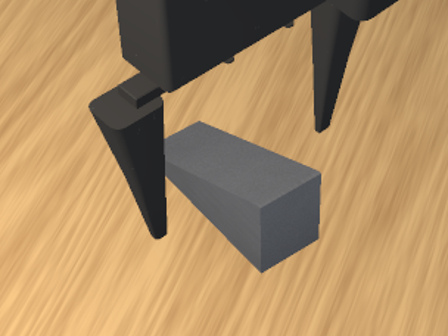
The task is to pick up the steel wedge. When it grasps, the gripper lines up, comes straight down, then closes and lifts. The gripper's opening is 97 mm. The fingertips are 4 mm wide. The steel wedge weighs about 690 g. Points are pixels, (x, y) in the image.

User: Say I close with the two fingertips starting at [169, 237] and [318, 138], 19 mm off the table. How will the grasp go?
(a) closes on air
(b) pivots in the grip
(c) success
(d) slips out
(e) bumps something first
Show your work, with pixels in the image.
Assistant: Way in: clear.
The fingers overlap it by 15 mm from their tips.
Width at the pads: 35 mm
Once gripped, the pads press on it about 5° from head-on.
Weight: about 690 g
Center of mass: [245, 190], 2 mm horizontally from the middle of where it's gripped
The pads can hold that.
Answer: c
